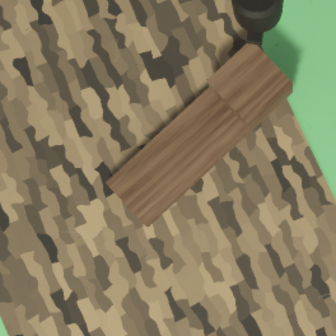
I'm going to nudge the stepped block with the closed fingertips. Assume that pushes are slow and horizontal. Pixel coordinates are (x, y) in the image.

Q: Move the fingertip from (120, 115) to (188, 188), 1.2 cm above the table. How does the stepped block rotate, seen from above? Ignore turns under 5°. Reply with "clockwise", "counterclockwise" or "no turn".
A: counterclockwise
